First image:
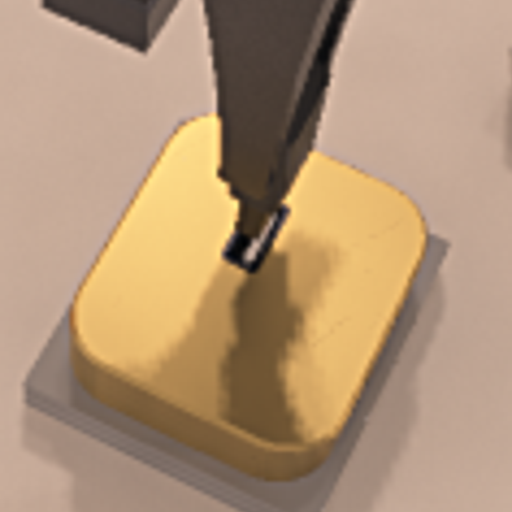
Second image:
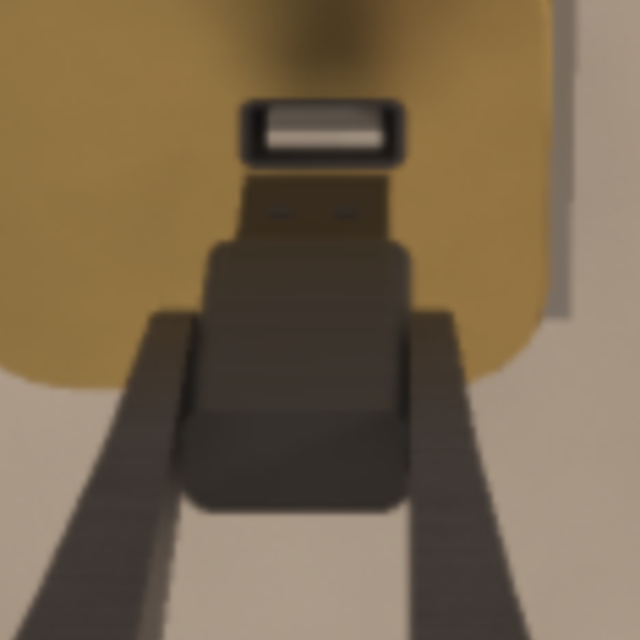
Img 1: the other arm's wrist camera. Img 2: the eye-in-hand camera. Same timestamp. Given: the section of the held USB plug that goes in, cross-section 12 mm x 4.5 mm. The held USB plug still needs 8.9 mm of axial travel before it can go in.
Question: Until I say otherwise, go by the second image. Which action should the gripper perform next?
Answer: It's lined up and straight, so guide it straight in.
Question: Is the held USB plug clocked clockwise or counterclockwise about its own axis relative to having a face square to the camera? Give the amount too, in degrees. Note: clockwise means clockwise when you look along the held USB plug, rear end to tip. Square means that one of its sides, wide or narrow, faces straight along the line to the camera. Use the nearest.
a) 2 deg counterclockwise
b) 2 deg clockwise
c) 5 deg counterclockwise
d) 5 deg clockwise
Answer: c
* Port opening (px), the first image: [255, 232]
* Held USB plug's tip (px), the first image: [262, 206]
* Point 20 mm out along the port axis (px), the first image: [269, 171]
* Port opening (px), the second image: [322, 134]
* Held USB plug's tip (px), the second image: [317, 194]
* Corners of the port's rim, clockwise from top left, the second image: [247, 107], [396, 107], [396, 160], [248, 160]
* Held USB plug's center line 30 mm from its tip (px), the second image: [297, 441]
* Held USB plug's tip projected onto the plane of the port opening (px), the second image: [322, 134]
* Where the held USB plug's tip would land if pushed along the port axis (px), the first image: [256, 232]
